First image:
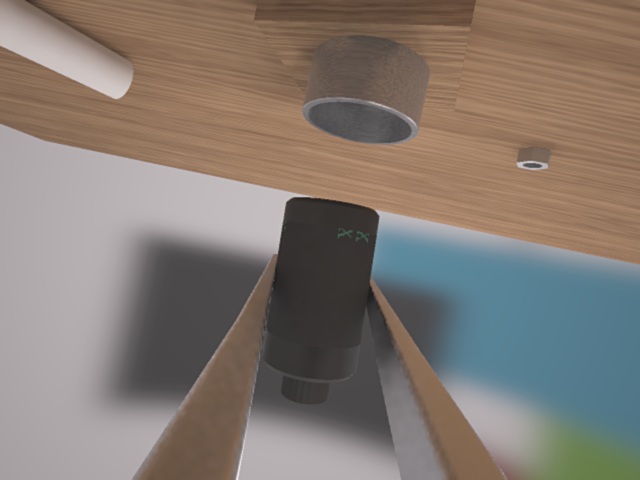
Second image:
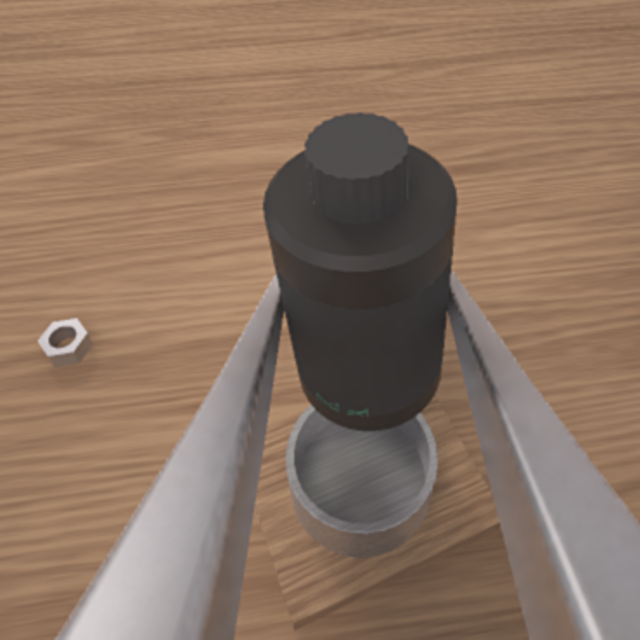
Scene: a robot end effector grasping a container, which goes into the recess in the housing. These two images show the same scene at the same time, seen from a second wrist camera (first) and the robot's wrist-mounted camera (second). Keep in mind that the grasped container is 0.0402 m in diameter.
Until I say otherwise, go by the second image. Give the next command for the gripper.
Tilt the container's back end 3° right, pivoting on its leading end. Shift the container 1.6 mm left and 10.4 mm toward the camera. Then push it straight in.

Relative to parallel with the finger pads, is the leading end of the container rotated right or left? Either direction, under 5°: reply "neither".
neither
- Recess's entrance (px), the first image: (359, 124)
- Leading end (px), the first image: (333, 205)
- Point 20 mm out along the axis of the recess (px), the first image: (348, 173)
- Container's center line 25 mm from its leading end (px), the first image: (324, 263)
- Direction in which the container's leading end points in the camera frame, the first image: [0.15, -0.99, 0.01]
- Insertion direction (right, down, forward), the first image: [0.21, -0.98, 0.02]
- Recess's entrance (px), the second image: (361, 452)
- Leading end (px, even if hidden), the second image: (370, 367)
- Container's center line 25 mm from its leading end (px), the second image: (367, 315)
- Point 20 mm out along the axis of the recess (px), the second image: (362, 422)
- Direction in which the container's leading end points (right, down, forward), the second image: [0.04, 0.69, 0.72]
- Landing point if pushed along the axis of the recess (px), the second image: (368, 421)
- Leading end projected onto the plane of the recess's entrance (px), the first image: (348, 131)
